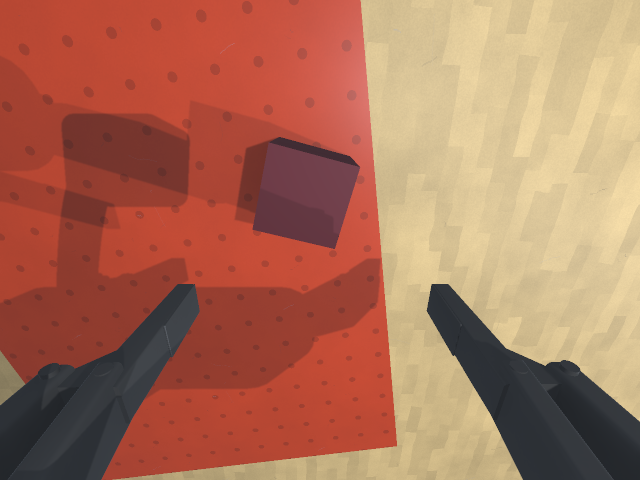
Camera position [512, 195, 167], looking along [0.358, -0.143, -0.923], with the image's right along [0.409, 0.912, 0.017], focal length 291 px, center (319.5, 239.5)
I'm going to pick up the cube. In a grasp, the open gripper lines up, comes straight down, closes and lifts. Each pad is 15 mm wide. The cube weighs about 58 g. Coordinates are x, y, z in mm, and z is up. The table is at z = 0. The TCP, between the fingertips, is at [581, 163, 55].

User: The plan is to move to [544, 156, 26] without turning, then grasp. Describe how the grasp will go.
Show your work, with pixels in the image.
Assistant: Open fingertips: [165, 214] and [374, 215]
Their height above the table: 26 mm
Way in: clear.
The fingers overlap it by 14 mm from their tips.
Width at the pads: 43 mm
Once gripped, the pads press on it about 10° from head-on.
Weight: about 58 g
Center of mass: [305, 189], 13 mm horizontally from the middle of where it's gripped
The pads can hold that.
Answer: It's held firmly, and lifts cleanly.
